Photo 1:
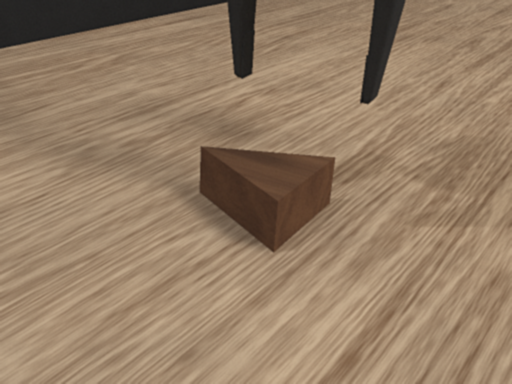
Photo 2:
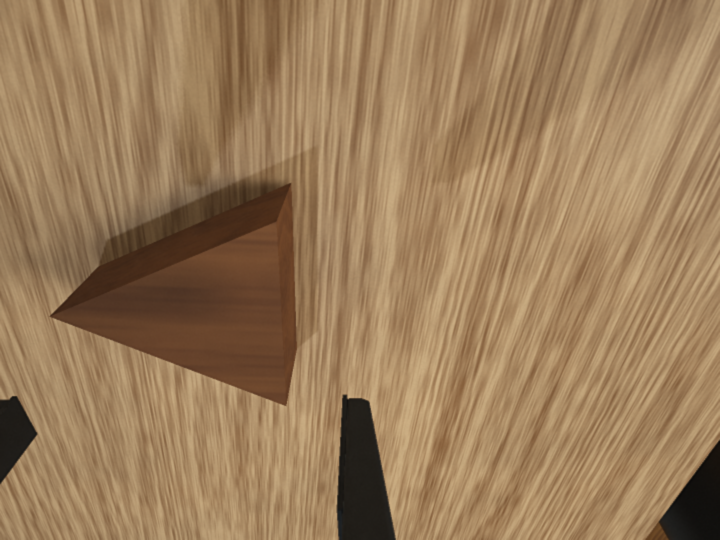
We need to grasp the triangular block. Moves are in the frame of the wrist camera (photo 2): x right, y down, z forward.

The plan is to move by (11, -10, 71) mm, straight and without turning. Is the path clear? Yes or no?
No

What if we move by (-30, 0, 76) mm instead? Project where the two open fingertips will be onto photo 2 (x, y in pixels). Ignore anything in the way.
(95, 349) and (267, 348)
